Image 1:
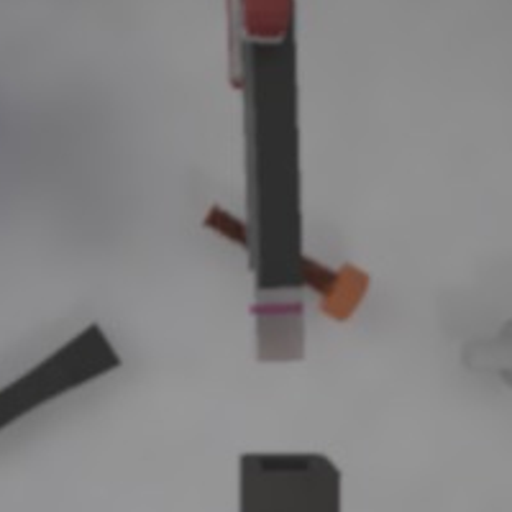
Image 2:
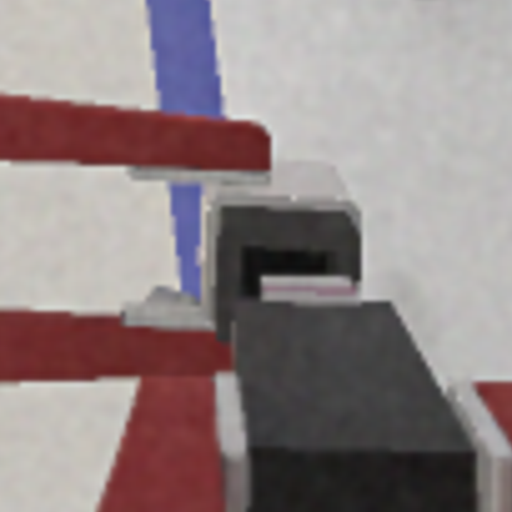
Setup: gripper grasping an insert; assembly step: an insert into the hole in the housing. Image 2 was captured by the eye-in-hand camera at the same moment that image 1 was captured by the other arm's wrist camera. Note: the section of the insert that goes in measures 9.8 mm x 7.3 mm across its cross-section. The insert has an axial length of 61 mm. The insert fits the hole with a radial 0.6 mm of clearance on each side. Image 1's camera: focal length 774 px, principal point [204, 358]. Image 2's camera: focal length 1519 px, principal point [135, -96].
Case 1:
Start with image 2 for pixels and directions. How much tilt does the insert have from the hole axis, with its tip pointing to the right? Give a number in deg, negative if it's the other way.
1
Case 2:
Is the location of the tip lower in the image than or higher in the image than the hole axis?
higher
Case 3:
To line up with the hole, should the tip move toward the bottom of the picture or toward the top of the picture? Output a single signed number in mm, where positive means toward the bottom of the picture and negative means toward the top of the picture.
1.6
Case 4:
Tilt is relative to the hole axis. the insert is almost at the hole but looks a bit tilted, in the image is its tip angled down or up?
its tip is angled down.
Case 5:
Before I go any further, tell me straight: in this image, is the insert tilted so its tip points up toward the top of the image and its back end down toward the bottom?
No
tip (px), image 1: [277, 359]
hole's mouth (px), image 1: [286, 463]
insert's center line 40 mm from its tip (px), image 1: [268, 103]
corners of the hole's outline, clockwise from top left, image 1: [257, 456], [309, 456], [318, 469], [262, 469]
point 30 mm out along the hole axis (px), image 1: [288, 274]
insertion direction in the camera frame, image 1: [0.00, 1.00, 0.05]
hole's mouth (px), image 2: [288, 287]
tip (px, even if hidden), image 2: [304, 309]
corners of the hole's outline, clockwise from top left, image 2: [244, 249], [336, 254], [332, 325], [241, 320]
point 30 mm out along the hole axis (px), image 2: [309, 358]
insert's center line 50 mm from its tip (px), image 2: [346, 447]
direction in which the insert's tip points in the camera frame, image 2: [0.05, 0.05, 1.00]
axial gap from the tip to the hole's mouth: 16.5 mm
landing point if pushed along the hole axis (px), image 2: [293, 274]
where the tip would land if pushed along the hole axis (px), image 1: [276, 462]
